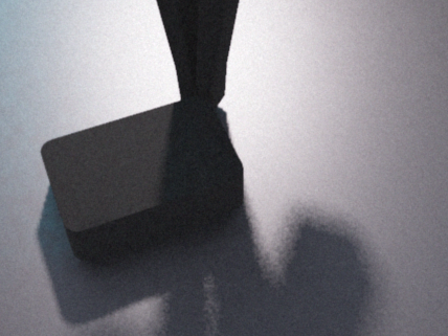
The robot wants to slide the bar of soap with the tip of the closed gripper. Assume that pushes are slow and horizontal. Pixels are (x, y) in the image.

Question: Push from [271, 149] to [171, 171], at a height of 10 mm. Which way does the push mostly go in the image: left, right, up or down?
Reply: left

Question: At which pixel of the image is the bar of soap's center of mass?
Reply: [143, 174]

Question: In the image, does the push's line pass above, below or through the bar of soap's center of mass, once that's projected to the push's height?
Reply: Through it

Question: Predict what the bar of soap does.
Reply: It slides along with almost no turn.
